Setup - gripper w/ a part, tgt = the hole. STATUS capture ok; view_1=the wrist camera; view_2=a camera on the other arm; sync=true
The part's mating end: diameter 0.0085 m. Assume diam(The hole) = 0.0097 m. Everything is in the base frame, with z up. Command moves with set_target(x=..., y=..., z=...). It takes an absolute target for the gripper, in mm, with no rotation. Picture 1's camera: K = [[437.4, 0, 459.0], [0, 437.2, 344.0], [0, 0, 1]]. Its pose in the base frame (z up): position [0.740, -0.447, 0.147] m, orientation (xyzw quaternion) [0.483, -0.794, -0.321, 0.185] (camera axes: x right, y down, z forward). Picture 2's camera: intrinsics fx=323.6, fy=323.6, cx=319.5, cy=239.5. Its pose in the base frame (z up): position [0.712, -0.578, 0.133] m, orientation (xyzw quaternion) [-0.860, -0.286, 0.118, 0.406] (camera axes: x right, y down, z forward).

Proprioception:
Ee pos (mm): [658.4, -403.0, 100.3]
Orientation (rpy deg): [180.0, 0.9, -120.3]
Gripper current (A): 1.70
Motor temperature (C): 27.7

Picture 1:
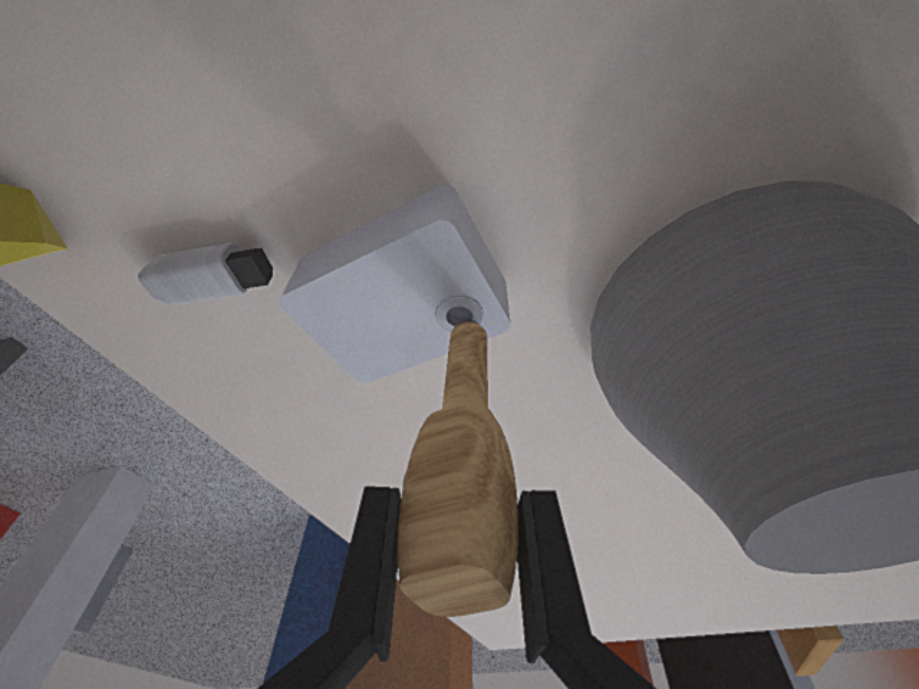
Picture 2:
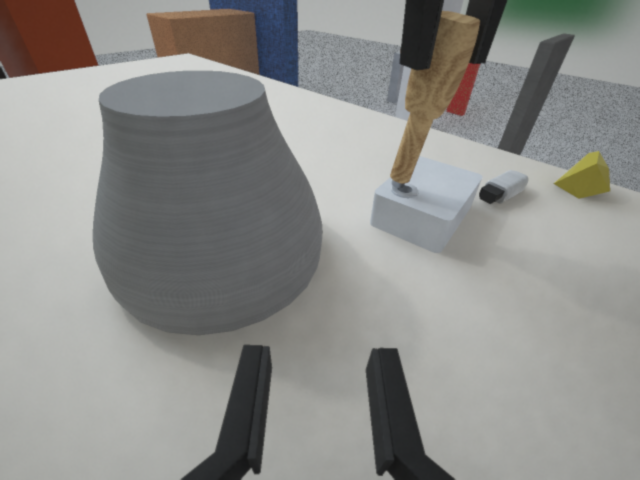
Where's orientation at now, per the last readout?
[180.0, 0.9, -120.3]
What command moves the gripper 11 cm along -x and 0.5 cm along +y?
set_target(x=548.4, y=-398.0, z=100.3)
